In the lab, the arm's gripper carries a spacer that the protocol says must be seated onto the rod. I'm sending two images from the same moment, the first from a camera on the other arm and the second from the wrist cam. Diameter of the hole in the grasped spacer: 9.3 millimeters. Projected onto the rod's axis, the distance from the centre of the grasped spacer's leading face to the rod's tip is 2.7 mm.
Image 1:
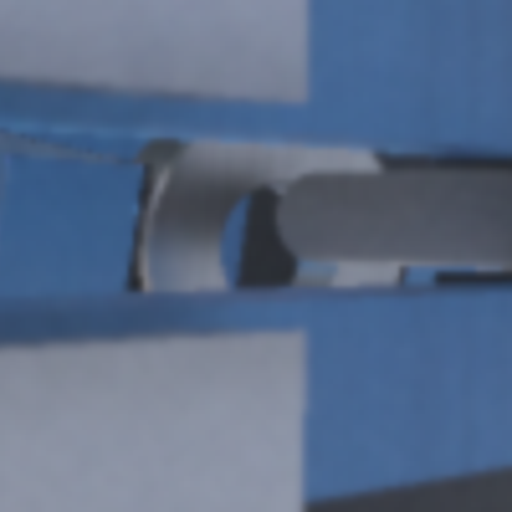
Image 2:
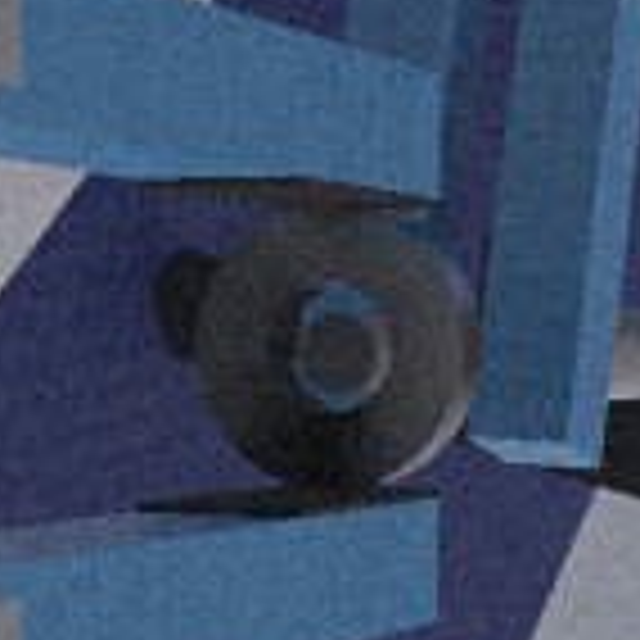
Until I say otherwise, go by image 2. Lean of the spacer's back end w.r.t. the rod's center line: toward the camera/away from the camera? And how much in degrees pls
away, 2 deg
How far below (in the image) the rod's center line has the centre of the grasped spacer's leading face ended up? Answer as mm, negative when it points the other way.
-0.4
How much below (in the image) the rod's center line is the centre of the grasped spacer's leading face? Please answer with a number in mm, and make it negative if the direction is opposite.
-0.4
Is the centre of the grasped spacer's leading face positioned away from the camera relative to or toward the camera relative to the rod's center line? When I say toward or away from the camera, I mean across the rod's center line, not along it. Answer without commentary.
toward
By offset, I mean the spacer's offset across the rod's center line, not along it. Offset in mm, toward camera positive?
2.4 mm
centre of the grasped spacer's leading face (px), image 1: [282, 251]
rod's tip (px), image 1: [316, 217]
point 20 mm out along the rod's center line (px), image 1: [133, 214]
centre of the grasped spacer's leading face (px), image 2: [352, 348]
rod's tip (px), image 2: [336, 353]
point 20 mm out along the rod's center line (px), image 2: [212, 353]
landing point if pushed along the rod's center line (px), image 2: [366, 348]
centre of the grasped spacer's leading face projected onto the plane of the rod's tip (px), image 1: [308, 252]
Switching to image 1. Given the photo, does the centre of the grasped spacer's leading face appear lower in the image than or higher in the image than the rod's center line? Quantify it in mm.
lower, 2.3 mm
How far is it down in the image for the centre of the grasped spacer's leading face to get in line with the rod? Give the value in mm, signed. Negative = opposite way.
-2.3
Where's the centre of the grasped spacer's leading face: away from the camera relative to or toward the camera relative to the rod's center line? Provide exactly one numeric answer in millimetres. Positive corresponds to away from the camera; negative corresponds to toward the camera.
-0.5
